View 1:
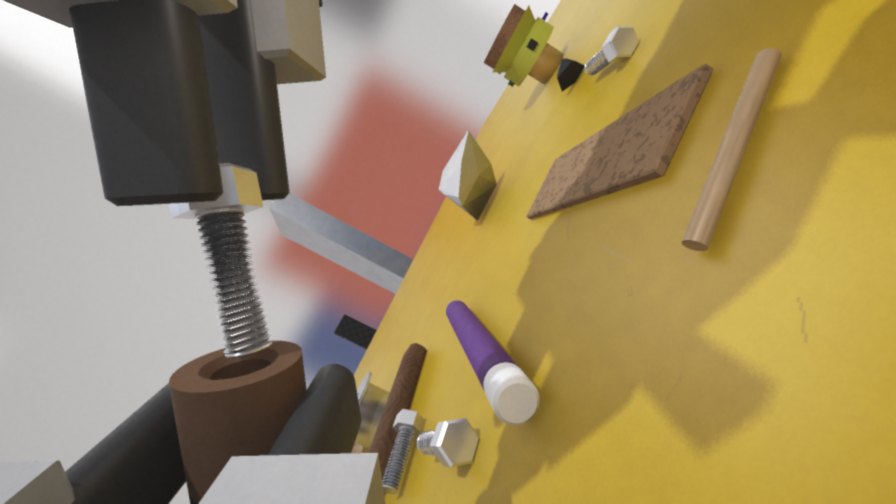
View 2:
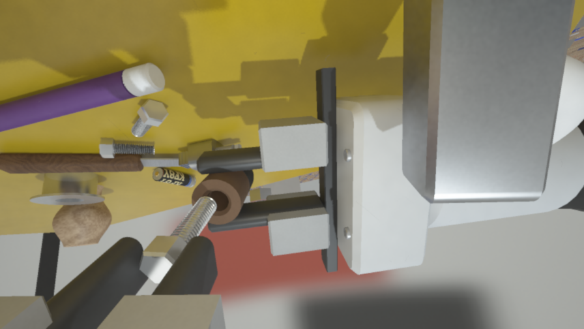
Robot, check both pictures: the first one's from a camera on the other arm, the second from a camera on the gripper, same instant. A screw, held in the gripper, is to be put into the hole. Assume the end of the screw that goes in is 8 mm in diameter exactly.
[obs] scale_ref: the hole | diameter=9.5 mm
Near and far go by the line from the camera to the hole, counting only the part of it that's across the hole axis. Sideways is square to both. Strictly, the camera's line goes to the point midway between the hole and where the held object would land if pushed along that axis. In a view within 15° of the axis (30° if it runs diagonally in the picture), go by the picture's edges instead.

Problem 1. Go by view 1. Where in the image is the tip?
(249, 350)
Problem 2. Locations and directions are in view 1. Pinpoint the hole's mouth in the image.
(240, 362)
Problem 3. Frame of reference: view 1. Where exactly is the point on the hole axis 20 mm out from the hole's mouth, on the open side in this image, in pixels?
(223, 249)
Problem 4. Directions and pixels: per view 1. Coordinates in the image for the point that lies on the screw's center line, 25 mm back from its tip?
(220, 216)
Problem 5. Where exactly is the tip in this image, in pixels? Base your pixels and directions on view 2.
(207, 204)
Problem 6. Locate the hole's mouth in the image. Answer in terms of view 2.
(216, 202)
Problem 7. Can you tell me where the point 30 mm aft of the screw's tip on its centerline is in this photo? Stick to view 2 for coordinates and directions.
(165, 262)
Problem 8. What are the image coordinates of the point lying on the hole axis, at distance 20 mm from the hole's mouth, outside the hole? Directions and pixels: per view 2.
(197, 229)
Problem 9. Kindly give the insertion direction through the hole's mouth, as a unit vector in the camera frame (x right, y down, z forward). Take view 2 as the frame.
[0.02, -0.30, 0.95]
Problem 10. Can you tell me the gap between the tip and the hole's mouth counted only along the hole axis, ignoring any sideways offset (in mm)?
0.8 mm
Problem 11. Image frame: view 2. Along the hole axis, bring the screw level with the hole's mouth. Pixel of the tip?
(208, 203)
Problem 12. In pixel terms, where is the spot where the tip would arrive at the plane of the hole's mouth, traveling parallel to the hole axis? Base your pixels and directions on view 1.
(249, 354)
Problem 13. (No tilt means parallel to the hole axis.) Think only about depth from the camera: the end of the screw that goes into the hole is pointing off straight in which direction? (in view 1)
Toward the camera
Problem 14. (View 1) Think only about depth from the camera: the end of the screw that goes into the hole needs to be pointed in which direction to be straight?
Away from the camera
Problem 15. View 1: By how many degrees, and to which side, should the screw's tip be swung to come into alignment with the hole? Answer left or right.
3 degrees, left
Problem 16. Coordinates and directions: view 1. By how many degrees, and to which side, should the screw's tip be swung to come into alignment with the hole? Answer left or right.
3 degrees, left
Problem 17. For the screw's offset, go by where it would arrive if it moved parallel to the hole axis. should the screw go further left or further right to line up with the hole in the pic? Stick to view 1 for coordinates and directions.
further left
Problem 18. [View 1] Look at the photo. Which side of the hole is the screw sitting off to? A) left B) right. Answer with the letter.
B
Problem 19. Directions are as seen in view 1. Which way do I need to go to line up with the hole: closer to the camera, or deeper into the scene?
Closer to the camera.
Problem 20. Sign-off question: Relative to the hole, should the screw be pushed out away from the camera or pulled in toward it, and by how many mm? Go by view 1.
In toward the camera, 2.8 mm
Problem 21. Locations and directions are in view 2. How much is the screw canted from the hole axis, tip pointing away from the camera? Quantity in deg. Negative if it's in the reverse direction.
-10
